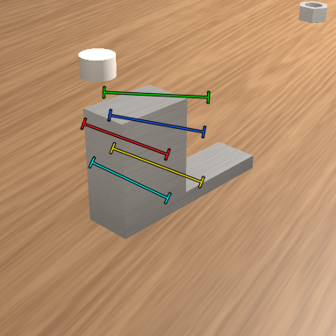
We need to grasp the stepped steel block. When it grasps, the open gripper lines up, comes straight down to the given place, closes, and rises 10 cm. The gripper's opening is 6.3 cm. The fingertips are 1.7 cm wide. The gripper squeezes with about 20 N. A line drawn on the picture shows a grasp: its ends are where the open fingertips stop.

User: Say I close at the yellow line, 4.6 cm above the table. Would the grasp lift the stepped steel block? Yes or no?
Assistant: No
